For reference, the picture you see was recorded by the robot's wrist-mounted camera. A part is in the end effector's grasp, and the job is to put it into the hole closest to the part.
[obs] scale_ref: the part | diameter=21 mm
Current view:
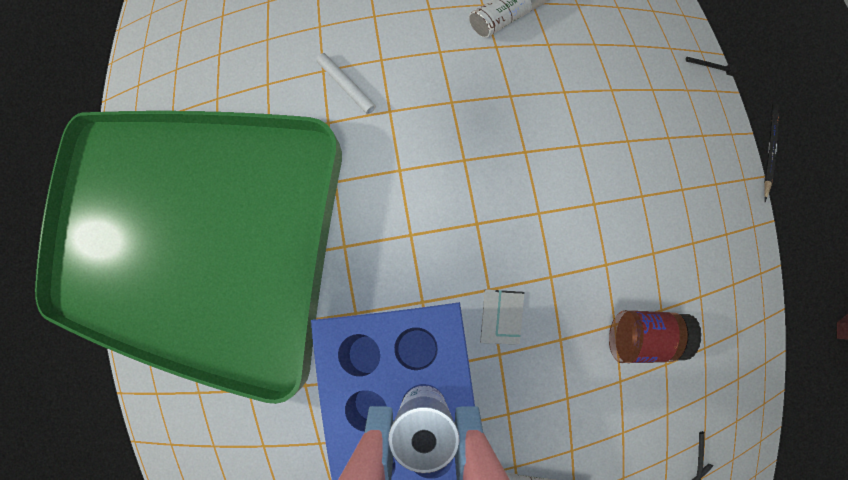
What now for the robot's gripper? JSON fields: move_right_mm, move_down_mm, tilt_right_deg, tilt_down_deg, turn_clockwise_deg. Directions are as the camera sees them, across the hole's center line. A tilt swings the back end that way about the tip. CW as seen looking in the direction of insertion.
{"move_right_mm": -0.2, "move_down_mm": -0.1, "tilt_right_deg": 0, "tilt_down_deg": 0, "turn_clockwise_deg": 0}
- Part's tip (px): (424, 406)
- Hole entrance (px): (423, 405)
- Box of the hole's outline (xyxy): [401, 384, 445, 426]
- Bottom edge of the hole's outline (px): (423, 426)
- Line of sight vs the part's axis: 9°
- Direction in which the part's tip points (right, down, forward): [0.00, 0.29, 0.96]

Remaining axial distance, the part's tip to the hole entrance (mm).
Unclear from nearly end-on: roughly 0 to 12 mm. A side view would help.
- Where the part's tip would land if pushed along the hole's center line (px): (424, 405)
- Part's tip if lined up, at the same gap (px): (423, 406)
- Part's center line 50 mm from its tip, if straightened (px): (424, 427)
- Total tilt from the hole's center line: 0°
